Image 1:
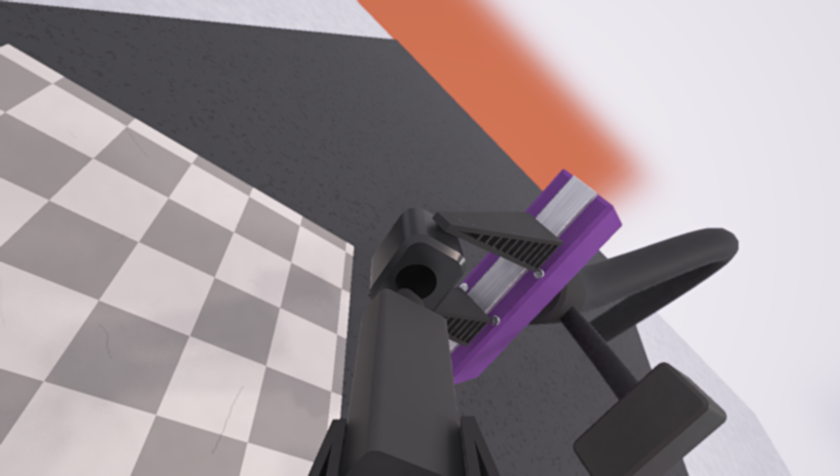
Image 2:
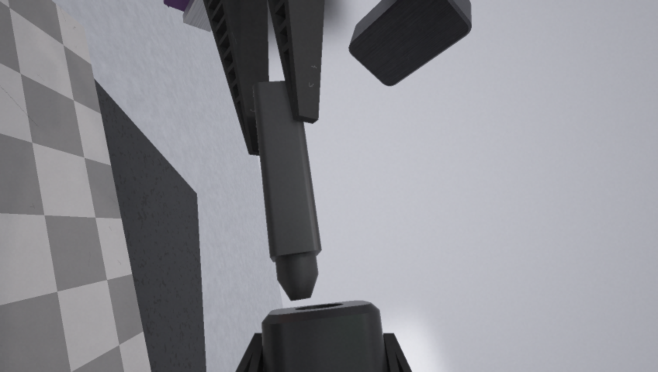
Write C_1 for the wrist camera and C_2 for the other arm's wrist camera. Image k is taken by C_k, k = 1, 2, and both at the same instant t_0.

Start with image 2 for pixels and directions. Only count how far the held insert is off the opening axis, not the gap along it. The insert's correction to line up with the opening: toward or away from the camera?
Toward
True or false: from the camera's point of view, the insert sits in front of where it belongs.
False
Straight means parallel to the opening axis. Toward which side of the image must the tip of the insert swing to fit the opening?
Left
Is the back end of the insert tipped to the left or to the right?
left
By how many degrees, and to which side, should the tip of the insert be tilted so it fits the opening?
2.7° to the left
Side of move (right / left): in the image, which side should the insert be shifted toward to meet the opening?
Right
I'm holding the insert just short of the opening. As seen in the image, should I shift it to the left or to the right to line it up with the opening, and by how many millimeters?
To the right, 5.1 mm
